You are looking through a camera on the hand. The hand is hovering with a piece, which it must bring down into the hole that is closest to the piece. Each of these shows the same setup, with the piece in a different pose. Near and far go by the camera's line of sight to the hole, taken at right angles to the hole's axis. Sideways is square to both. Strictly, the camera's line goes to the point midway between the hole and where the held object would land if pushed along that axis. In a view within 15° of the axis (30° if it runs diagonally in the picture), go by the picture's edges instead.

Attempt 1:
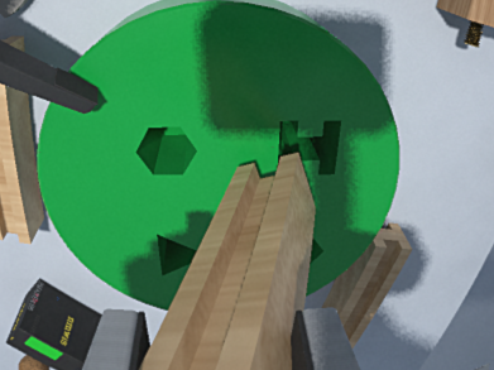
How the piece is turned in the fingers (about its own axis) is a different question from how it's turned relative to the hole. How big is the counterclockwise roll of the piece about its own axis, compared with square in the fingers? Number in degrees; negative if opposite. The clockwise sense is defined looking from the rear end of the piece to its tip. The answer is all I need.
+21

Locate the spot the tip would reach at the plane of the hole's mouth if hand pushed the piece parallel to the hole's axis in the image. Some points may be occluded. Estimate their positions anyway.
(273, 172)

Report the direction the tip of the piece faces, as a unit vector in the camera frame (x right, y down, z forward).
[0.25, -0.41, 0.87]

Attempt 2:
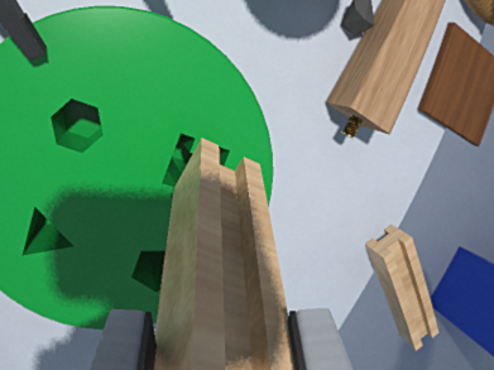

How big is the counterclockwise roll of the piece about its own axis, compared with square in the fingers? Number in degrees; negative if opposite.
-27

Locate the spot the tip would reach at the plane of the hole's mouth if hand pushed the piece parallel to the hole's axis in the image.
(200, 157)

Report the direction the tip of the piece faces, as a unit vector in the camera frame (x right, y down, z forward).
[-0.01, -0.47, 0.88]

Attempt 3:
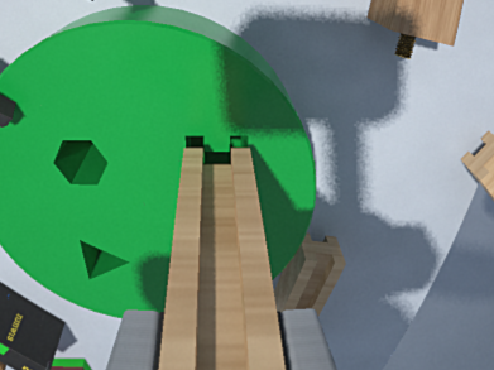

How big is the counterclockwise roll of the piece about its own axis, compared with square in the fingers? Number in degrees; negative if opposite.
0

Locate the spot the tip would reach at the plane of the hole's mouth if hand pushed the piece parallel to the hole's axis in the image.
(216, 163)

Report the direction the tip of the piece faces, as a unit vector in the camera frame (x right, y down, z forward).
[-0.01, -0.47, 0.88]

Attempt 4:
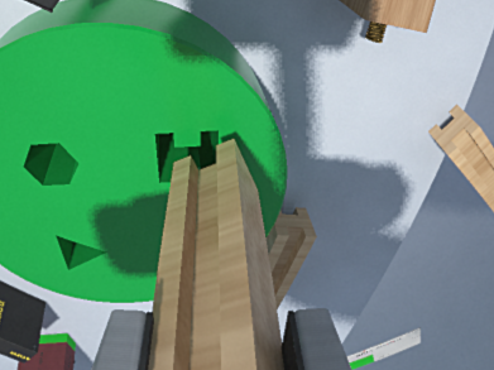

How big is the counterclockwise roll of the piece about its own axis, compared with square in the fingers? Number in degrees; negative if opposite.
+24

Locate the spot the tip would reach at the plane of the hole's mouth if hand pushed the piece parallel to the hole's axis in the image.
(213, 157)

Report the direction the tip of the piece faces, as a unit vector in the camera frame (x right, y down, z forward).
[-0.01, -0.47, 0.88]
